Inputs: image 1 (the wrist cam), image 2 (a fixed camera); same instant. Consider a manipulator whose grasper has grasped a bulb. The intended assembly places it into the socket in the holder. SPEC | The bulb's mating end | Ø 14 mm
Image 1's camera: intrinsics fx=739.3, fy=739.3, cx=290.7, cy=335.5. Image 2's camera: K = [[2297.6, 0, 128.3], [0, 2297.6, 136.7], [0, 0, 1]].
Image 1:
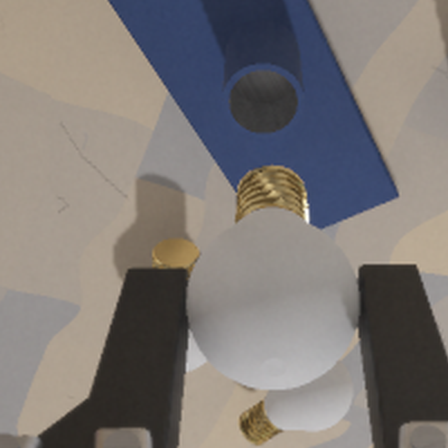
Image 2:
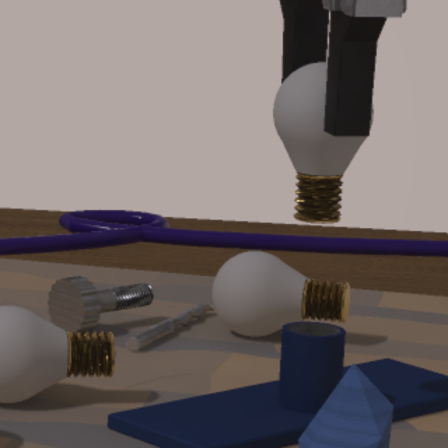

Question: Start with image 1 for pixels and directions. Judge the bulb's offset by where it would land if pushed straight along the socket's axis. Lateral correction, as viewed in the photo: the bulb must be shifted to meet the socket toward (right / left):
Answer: Left
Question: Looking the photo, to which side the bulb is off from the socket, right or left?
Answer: Right
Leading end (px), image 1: (271, 193)
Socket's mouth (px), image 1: (263, 102)
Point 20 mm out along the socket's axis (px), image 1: (264, 151)
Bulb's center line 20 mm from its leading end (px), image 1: (272, 260)
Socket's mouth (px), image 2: (313, 329)
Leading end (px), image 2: (317, 219)
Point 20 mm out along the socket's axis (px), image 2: (317, 261)
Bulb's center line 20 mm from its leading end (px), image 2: (321, 150)
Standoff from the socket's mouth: 33 mm
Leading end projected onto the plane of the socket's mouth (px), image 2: (310, 330)
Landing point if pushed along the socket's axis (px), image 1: (269, 108)
